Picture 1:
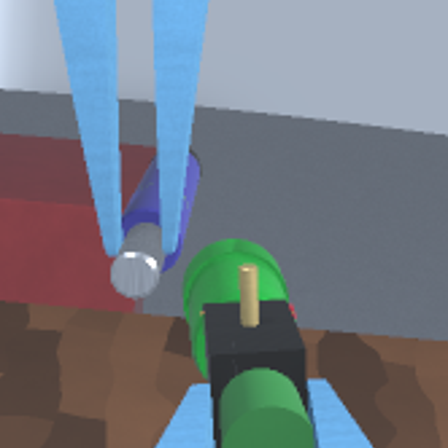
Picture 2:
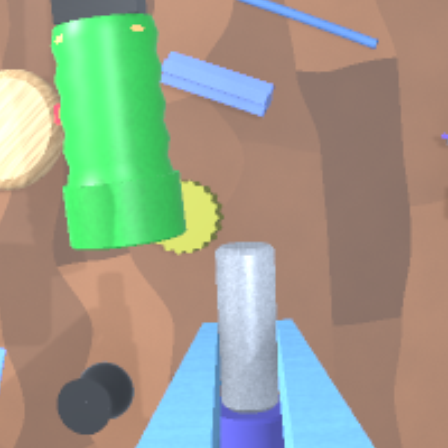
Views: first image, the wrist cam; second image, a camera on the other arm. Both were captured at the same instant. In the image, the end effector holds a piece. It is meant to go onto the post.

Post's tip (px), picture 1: [134, 276]
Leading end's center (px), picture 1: [232, 287]
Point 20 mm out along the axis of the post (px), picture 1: [122, 307]
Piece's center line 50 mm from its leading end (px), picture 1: [254, 382]
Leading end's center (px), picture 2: [128, 239]
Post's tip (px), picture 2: [244, 245]
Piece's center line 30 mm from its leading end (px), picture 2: [106, 54]
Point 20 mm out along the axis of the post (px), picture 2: [240, 119]
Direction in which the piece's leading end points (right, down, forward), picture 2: [0.10, 0.97, 0.24]
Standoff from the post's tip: 1.4 mm
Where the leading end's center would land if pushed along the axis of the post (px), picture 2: [129, 247]
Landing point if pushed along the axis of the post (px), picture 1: [232, 285]

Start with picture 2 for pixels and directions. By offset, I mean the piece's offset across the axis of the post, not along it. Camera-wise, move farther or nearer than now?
Nearer

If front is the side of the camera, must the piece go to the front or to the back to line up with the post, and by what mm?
To the front, 3.8 mm.

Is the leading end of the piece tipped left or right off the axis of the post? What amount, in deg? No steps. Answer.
Right, 4 deg

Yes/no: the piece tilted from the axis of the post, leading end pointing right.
Yes

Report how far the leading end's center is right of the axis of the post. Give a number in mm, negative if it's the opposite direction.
-18.5

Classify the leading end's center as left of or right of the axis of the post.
Left

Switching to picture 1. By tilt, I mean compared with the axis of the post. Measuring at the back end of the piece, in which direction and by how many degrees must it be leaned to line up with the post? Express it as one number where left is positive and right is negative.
+4°

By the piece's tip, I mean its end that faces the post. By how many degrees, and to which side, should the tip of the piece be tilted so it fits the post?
4° to the right
